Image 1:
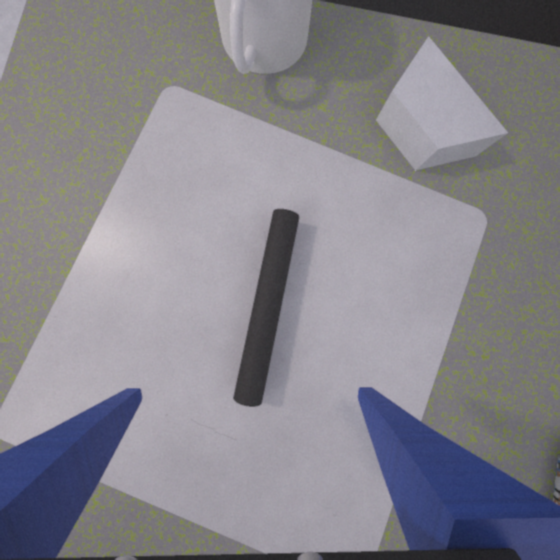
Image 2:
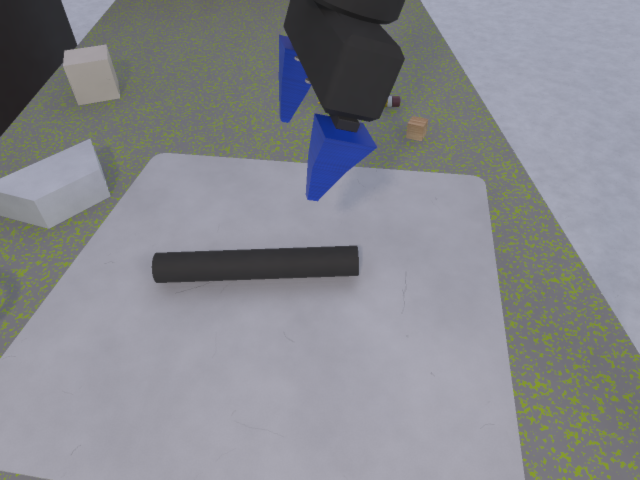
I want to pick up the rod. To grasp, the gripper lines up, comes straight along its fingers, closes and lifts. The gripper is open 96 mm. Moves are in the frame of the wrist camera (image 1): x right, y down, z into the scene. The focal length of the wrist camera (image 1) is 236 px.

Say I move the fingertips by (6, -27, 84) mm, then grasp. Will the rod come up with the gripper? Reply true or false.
false
